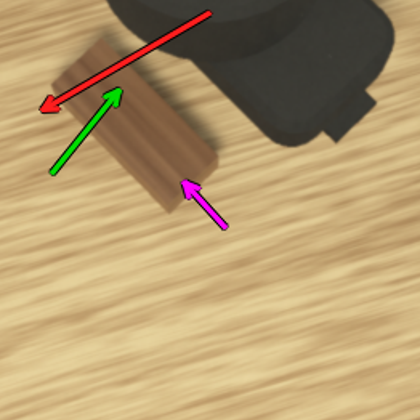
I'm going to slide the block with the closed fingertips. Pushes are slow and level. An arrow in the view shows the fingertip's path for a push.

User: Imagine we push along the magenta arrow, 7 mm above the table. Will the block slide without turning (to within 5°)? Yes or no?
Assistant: Yes
